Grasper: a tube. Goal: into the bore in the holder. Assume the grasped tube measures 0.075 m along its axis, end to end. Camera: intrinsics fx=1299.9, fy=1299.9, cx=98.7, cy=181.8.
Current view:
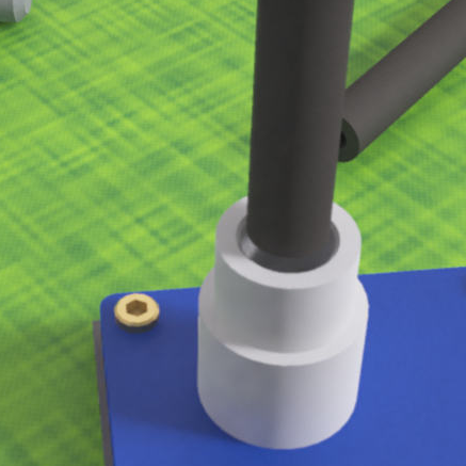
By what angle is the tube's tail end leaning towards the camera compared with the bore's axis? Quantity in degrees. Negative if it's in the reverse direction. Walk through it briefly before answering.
Leading end at (287, 228)
30 mm back along its center line: (303, 34)
If it were straight, that would be at (302, 34)
The difference has a component of 0.1 px further from the camera
At about 5.05 px/mm, that's 0.1 / 5.05 = 0.0 mm
Its tail end leans asin(0.0 / 30) = 0° that way
=> 0
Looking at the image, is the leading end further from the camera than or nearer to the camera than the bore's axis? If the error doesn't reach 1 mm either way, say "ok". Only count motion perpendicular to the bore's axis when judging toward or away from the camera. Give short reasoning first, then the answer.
Leading end at (287, 228), bore at (287, 236)
Gap along the axis ≈ 1.2 mm
Pushed straight in, it lands at (287, 235)
Its miss has a component of 1.4 px further from the camera
Scale that way ≈ 5.33 px/mm
Offset = 1.4 / 5.33 = 0.3 mm
=> ok
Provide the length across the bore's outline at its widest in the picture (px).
96 px
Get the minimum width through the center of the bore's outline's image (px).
65 px
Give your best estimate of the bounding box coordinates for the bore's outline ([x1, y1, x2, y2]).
[240, 205, 335, 270]
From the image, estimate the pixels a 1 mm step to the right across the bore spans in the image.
7.9
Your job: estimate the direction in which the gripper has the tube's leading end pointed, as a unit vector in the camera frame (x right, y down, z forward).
[0.04, 0.75, 0.65]
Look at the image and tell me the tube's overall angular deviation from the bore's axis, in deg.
0 degrees
